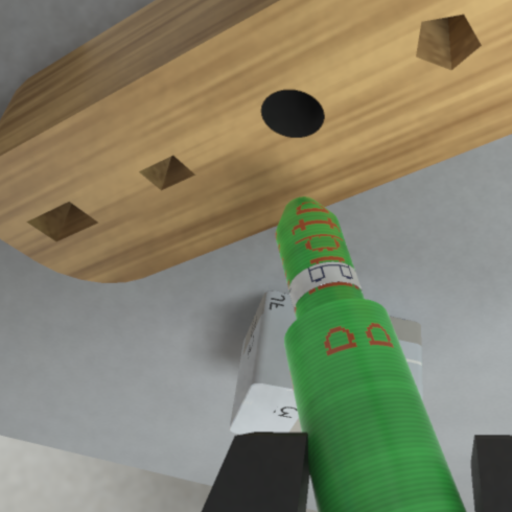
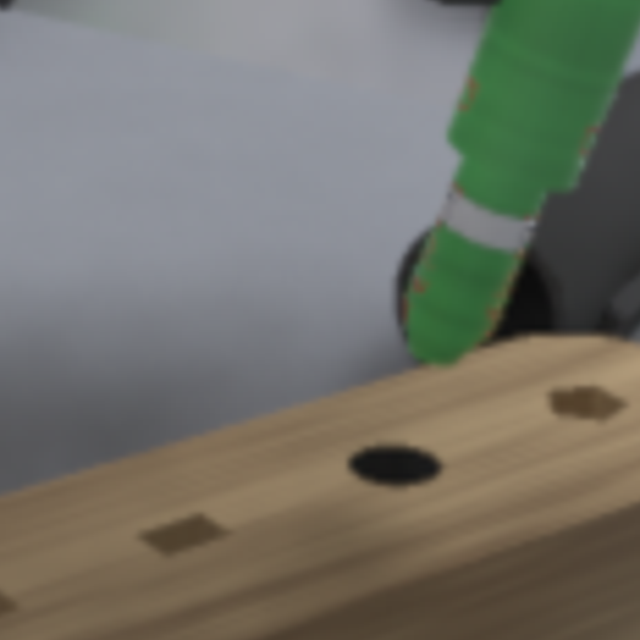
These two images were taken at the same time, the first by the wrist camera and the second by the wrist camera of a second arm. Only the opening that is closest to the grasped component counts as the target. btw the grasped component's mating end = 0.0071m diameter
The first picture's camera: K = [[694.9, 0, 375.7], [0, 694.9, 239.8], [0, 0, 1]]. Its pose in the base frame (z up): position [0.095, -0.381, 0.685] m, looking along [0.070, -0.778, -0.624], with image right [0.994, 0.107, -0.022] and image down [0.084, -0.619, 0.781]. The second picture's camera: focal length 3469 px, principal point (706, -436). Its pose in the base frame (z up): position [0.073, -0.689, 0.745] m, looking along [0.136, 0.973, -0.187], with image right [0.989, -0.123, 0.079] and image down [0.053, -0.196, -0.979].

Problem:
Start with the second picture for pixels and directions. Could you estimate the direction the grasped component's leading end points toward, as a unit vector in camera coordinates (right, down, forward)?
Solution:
[-0.37, 0.92, 0.11]
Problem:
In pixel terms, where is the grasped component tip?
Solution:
(432, 355)
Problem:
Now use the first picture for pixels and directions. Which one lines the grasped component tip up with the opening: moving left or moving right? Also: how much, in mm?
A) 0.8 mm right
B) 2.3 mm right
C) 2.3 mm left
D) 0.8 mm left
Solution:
C
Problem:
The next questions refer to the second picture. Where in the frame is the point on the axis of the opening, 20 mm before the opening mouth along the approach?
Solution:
(411, 223)
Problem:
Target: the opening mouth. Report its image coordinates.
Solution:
(395, 465)
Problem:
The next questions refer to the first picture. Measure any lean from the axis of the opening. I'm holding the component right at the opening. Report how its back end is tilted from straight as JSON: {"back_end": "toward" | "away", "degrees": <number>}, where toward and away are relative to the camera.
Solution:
{"back_end": "toward", "degrees": 3.3}
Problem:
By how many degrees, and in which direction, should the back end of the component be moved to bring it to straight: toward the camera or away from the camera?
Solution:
3.3°, away from the camera
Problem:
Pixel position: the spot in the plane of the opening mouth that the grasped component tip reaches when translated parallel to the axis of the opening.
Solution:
(308, 140)
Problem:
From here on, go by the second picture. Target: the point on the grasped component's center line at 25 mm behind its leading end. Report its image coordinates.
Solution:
(550, 58)
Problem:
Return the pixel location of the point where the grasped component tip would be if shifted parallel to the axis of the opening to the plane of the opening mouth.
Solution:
(423, 489)
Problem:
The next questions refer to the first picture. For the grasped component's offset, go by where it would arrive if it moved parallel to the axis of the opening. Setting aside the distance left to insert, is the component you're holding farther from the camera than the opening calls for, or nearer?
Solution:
Farther
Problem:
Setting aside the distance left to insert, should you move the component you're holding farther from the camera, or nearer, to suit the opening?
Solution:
Nearer
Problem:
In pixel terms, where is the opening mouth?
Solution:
(292, 114)
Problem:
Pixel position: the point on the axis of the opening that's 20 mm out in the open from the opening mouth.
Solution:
(273, 248)
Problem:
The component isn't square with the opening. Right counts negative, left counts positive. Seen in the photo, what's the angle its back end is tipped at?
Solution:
-17.1°
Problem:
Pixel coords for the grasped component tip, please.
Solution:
(300, 208)
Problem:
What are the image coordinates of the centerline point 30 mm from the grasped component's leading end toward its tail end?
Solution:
(374, 459)
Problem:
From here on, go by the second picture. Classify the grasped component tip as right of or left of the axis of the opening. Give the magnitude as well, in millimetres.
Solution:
Right, 2.3 mm
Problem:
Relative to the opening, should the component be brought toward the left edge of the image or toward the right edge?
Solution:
It should be brought toward the left edge.
